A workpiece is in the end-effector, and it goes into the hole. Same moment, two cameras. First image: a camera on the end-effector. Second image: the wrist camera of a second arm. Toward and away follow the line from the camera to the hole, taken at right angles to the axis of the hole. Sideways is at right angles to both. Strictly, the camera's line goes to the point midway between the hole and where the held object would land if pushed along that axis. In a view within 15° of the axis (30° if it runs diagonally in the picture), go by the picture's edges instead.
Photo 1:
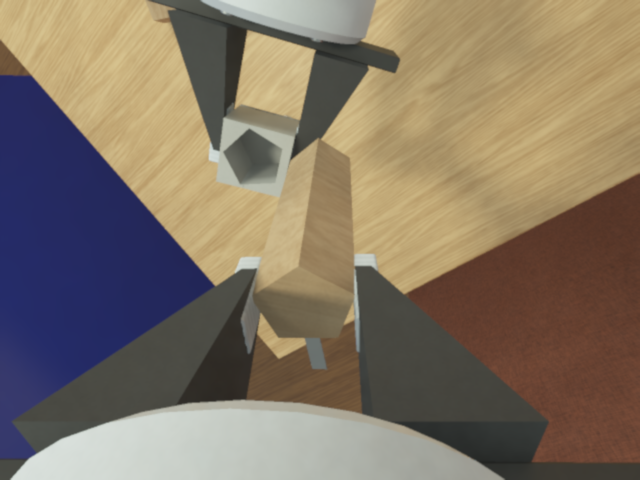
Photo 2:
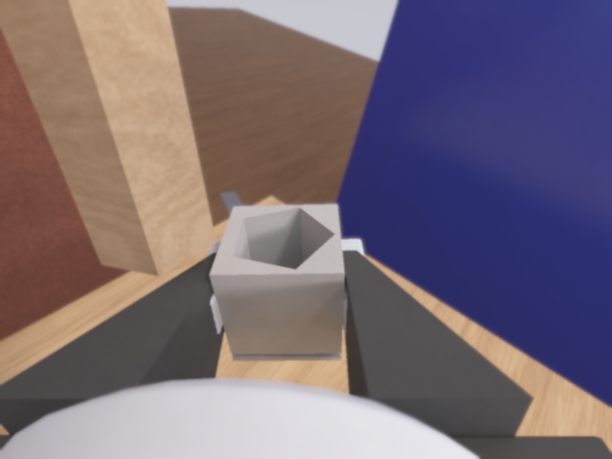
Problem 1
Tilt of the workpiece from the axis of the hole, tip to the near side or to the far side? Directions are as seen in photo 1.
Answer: Near side
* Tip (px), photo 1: (320, 168)
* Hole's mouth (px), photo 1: (254, 160)
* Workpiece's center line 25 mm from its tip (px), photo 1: (317, 192)
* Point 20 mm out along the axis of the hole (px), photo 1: (245, 174)
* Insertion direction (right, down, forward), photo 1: [0.03, -0.50, 0.86]
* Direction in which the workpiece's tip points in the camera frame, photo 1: [0.05, -0.57, 0.82]
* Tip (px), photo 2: (161, 244)
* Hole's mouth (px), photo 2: (281, 235)
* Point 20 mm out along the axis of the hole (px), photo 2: (274, 169)
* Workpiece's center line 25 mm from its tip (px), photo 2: (134, 153)
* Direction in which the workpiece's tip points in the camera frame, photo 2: [0.04, 0.86, 0.51]
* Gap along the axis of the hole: 1 mm
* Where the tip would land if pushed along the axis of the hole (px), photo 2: (163, 248)
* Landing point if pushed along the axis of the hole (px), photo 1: (320, 167)

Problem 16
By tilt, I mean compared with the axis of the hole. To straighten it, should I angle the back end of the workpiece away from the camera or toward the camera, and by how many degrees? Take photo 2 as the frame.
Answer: Toward the camera, 4.9 degrees
